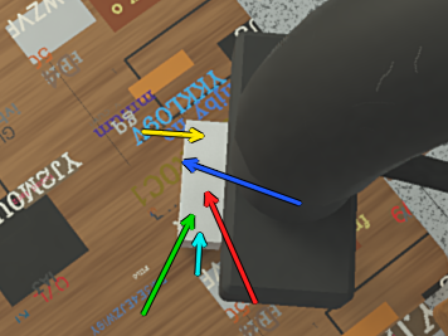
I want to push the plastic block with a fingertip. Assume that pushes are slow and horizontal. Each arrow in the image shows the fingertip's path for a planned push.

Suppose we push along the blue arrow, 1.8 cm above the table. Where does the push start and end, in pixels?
From [299, 203] to [185, 162]

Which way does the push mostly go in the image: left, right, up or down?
left

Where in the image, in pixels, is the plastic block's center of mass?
[202, 185]

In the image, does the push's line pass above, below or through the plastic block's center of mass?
Above it

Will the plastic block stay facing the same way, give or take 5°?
No
